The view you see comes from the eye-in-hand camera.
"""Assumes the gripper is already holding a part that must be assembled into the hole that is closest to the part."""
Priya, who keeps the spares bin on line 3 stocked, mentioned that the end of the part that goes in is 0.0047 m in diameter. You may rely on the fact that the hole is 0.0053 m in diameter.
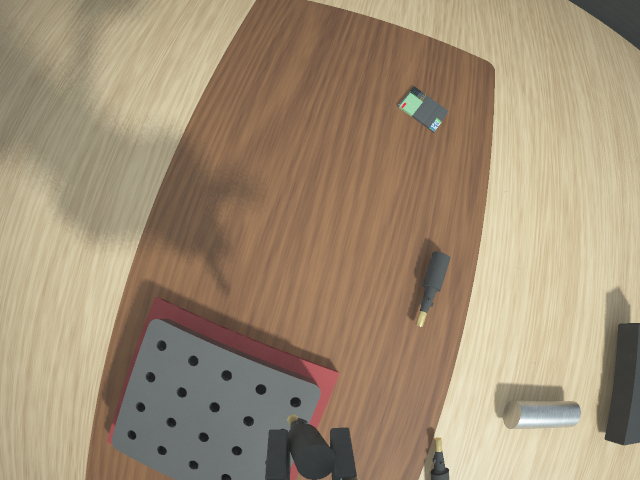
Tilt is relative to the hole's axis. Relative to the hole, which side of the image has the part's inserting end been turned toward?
Left

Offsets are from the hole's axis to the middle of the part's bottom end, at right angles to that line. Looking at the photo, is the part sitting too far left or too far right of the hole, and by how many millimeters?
Too far left, 2.0 mm

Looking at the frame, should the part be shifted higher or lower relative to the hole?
Lower

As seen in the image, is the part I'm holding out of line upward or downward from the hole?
upward
